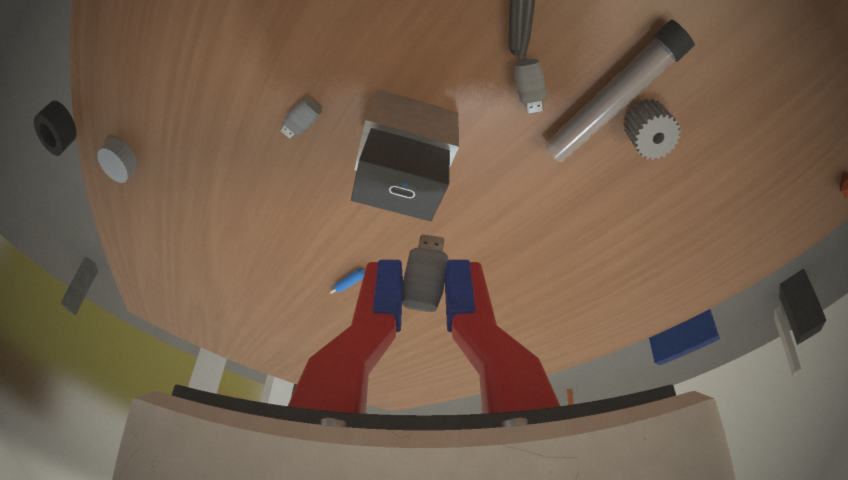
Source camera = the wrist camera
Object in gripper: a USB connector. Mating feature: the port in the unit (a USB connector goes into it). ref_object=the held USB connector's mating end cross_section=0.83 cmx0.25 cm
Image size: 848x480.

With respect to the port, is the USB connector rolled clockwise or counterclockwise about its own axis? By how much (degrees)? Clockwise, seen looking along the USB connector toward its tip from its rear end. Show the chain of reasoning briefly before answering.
Across its tip, its midline runs from (420, 235) to (444, 238)
Matched to the port, that would run from (420, 233) to (443, 240)
So it's rolled about 17° counterclockwise
Final answer: 17 degrees counterclockwise
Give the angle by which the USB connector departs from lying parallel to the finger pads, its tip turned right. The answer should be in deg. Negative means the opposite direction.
10
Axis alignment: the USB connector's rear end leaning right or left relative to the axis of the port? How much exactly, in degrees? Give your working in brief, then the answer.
Tip at (432, 237)
20 mm back along its center line: (422, 291)
If it were straight, that would be at (428, 288)
The difference has a component of 5.6 px left
At about 3.31 px/mm, that's 5.6 / 3.31 = 1.7 mm
Its rear end leans asin(1.7 / 20) = 5° that way, so its tip points right
Final answer: 5 degrees left
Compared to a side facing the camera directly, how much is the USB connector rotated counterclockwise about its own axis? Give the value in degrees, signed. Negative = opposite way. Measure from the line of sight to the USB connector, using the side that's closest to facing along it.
6
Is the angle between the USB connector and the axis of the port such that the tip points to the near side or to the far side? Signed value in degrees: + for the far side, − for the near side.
-7
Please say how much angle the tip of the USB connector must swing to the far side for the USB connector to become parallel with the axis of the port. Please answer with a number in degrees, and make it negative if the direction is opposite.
7
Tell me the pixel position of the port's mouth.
(402, 192)
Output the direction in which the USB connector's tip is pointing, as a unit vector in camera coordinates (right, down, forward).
[0.17, -0.82, 0.54]
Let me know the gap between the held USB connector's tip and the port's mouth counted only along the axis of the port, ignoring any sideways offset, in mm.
20.3
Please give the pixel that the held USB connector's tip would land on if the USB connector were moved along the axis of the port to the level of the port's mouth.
(435, 196)
